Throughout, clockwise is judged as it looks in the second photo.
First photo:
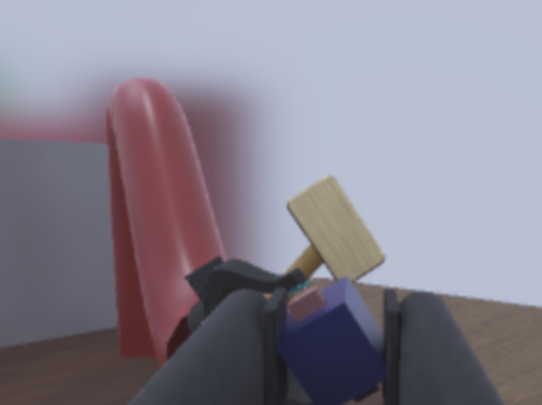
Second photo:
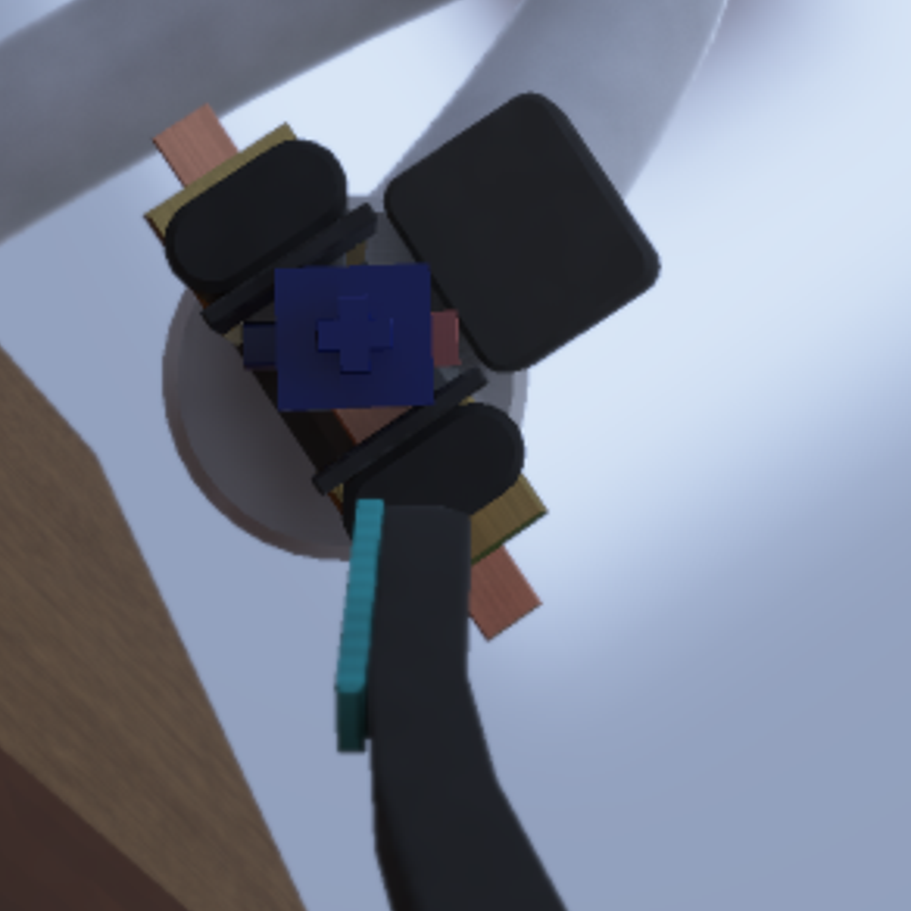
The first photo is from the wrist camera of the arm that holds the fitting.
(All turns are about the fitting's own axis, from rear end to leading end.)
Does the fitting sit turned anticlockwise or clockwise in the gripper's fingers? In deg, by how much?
32° clockwise
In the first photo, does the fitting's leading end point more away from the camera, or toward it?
away
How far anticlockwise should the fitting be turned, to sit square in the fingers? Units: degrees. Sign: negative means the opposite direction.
32
